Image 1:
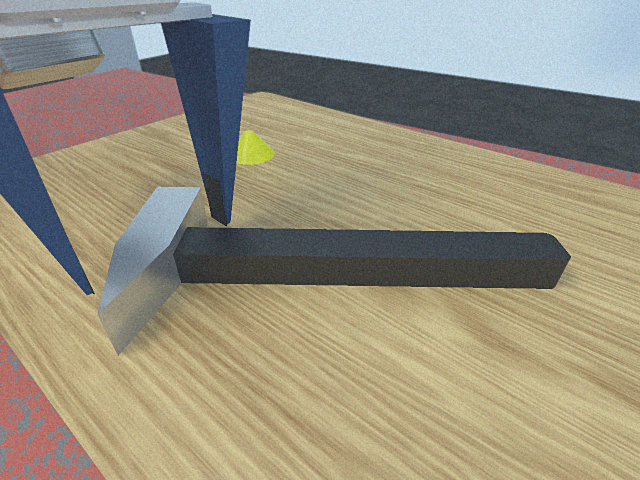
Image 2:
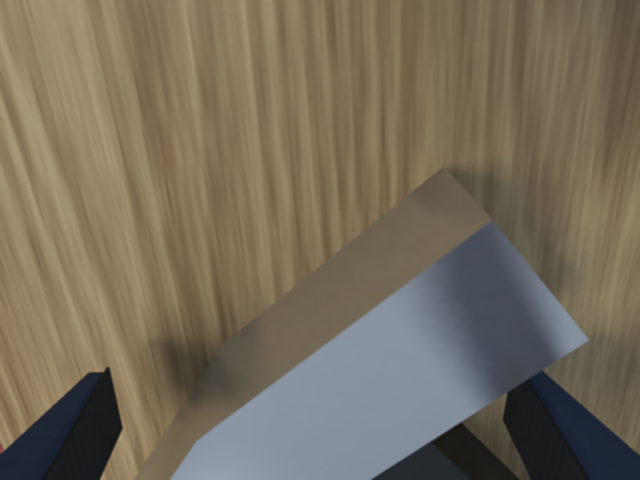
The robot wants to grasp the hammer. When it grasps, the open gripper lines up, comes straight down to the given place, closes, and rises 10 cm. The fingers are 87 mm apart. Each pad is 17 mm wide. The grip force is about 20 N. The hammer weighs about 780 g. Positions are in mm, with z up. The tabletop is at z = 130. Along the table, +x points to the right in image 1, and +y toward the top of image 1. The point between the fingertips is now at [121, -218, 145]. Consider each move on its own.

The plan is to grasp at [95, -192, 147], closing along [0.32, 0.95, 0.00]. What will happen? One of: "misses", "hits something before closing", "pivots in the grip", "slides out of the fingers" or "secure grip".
slides out of the fingers

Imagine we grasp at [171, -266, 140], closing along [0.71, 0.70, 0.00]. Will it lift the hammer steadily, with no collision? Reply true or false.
false
